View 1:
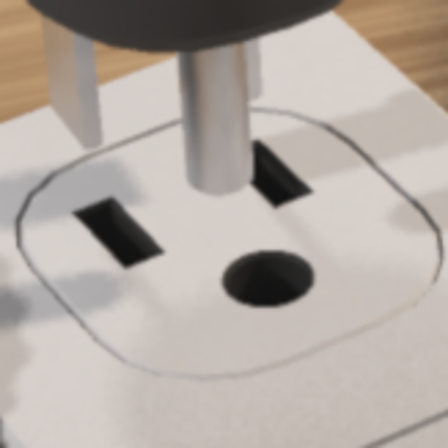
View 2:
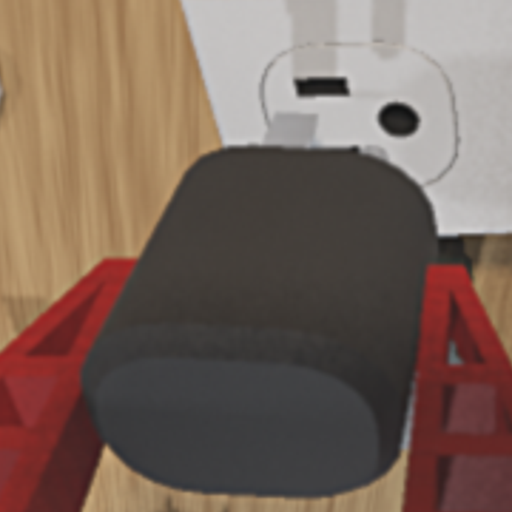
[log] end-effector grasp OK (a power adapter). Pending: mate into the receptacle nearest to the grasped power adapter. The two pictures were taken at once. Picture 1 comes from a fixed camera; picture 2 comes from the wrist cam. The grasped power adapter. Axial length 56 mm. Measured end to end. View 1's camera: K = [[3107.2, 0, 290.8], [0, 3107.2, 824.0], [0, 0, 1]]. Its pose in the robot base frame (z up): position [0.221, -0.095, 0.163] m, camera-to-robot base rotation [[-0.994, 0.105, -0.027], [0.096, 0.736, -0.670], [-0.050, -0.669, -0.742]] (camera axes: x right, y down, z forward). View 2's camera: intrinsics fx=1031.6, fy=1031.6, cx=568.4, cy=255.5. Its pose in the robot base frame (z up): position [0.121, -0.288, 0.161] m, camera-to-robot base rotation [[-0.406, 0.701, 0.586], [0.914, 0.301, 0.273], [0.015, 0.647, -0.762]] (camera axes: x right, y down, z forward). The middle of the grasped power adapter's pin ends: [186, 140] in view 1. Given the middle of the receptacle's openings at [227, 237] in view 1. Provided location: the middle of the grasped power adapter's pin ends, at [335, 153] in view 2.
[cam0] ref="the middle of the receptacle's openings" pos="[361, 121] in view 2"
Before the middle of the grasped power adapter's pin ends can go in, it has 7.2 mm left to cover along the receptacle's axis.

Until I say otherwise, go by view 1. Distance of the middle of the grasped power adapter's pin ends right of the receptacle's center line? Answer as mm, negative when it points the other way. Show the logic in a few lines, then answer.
Tip at [186, 140], receptacle at [227, 237]
Gap along the axis ≈ 7.2 mm
Pushed straight in, it lands at [193, 221]
Its miss has a component of 32.7 px left
Scale that way ≈ 13.57 px/mm
Offset = 32.7 / 13.57 = 2.4 mm
So: -2.4
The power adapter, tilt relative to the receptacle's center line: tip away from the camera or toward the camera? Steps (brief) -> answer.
If it were straight, the power adapter would be seen about 55° from end-on
It's seen about 57° from end-on
Its back end leans 57 - 55 = 2° away from the camera, so its tip points toward the camera
So: Toward
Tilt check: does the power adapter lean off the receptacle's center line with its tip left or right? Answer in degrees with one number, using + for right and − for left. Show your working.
Tip at [186, 140]
10 mm back along its center line: [176, 18]
If it were straight, that would be at [175, 21]
The difference has a component of 1.5 px right
At about 14.31 px/mm, that's 1.5 / 14.31 = 0.1 mm
Its back end leans asin(0.1 / 10) = 1° that way, so its tip points left
So: -1
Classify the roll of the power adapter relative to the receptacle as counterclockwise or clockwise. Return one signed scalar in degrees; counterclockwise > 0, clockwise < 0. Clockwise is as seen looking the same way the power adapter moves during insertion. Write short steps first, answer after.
Across its tip, its midline runs from [95, 167] to [274, 113]
Matched to the receptacle, that would run from [99, 172] to [270, 109]
So it's rolled about 5° clockwise
So: -5
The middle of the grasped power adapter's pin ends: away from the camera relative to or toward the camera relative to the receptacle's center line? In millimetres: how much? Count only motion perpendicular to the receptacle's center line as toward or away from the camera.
Away, 2.3 mm
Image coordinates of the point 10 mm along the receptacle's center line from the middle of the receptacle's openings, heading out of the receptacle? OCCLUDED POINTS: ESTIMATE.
[218, 123]
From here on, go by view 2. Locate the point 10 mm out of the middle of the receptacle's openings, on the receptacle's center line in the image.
[352, 157]
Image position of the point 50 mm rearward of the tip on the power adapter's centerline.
[253, 392]
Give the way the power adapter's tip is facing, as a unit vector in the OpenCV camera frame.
[0.01, -0.63, 0.78]
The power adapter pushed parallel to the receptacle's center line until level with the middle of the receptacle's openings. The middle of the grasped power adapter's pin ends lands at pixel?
[342, 127]
